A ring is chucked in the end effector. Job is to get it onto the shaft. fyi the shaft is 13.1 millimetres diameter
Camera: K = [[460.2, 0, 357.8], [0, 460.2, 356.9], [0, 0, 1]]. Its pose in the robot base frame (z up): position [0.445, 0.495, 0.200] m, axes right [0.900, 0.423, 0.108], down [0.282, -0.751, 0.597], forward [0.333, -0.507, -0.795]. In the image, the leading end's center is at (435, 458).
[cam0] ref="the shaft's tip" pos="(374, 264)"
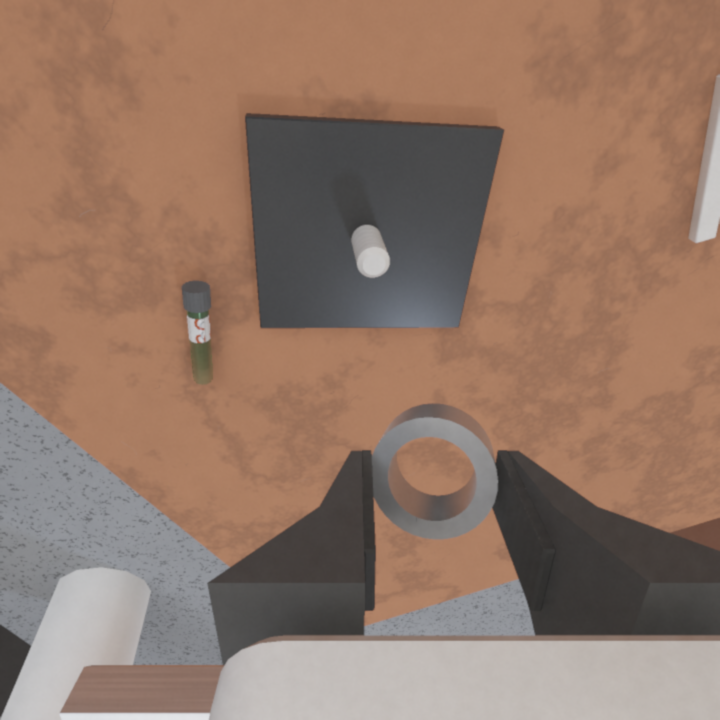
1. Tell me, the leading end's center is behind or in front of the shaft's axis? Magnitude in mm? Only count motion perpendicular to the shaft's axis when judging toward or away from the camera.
4.4 mm behind
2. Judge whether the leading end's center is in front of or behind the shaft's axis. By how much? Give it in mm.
4.4 mm behind
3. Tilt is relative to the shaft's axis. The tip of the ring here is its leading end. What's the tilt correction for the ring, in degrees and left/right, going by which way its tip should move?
10° left
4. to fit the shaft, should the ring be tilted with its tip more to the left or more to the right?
left
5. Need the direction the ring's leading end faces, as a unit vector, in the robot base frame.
[0.49, -0.29, -0.82]
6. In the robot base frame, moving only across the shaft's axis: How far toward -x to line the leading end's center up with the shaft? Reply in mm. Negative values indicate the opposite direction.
3.2
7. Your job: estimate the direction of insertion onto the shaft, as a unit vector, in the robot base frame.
[0.00, 0.00, -1.00]
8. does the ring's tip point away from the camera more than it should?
yes
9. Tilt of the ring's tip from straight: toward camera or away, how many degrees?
Away, 33°
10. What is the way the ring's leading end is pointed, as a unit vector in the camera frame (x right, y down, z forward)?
[0.23, -0.14, 0.96]
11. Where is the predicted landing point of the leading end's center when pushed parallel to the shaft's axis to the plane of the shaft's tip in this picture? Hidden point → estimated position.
(377, 274)
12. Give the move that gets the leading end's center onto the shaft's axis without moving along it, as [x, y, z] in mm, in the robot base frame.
[-3.2, 3.0, 0.0]
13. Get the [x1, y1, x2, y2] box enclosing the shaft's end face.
[362, 254, 385, 275]
